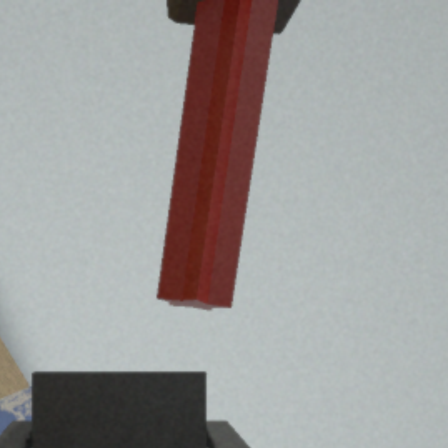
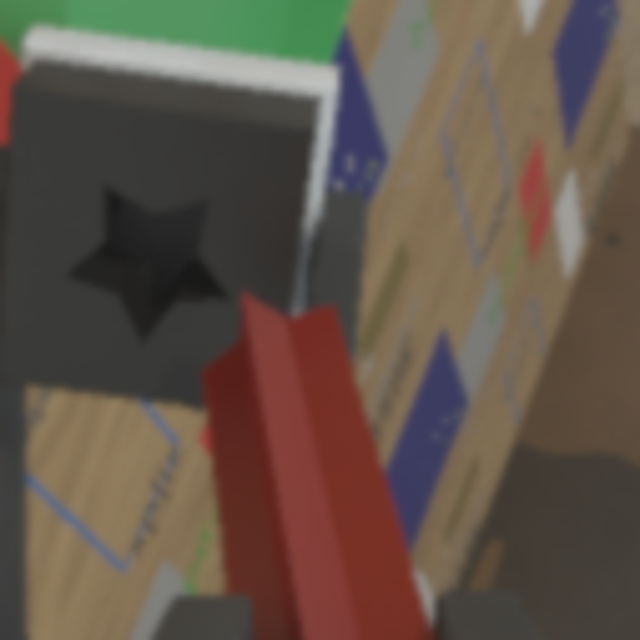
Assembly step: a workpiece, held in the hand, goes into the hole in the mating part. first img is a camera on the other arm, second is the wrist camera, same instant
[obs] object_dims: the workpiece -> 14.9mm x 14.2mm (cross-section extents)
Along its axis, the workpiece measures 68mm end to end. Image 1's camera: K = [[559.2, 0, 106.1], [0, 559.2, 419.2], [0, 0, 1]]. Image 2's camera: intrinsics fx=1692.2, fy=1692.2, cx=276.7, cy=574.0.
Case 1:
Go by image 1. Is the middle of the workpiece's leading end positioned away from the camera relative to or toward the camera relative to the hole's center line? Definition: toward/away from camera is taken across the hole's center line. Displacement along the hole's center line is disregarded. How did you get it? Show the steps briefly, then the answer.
Image 1: leading end at [192, 304], hole at [118, 371]
Image 2: leading end at [277, 357], hole at [149, 261]
Let g be the gap along the axis, d the offset away from image 1's camera, and s the offset to the right in image 1
s ≈ 15.1 mm
In image 1 it looks 13.4 mm out along the axis: 1.0 g - 0.01 d = 13.4
In image 2 it looks 4.1 mm out along the axis: 0.33 g - 0.93 d - 0.18 s = 4.1
Solving: g = 13.4 mm, d = -2.6 mm
Answer: Toward

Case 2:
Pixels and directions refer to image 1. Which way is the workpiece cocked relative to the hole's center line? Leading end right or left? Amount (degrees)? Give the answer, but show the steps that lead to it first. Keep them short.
Leading end at [192, 304]
50 mm back along its center line: [230, 43]
If it were straight, that would be at [194, 44]
The difference has a component of 35.6 px right
At about 5.24 px/mm, that's 35.6 / 5.24 = 6.8 mm
Its back end leans asin(6.8 / 50) = 8° that way, so its leading end points left
Answer: Left, 8°

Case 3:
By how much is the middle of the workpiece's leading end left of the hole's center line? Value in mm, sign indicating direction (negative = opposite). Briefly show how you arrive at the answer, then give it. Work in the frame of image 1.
Leading end at [192, 304], hole at [118, 371]
Gap along the axis ≈ 13.4 mm
Pushed straight in, it lands at [192, 371]
Its miss has a component of 73.4 px right
Scale that way ≈ 4.85 px/mm
Offset = 73.4 / 4.85 = 15.1 mm
Answer: -15.1

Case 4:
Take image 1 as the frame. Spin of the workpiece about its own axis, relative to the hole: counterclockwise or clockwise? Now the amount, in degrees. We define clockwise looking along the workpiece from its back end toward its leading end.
Clockwise, 2°

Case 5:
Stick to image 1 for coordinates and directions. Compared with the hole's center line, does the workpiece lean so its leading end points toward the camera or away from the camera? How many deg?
0°

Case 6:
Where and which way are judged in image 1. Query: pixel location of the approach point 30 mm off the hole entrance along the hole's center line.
[118, 225]

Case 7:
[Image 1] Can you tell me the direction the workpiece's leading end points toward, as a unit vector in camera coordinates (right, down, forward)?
[-0.13, 0.99, 0.09]

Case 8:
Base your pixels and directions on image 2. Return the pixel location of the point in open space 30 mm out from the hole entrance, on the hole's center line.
[111, 364]

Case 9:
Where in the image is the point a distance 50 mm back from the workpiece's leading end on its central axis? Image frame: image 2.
[331, 614]

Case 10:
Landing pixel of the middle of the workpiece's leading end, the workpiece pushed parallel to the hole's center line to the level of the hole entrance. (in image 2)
[284, 312]
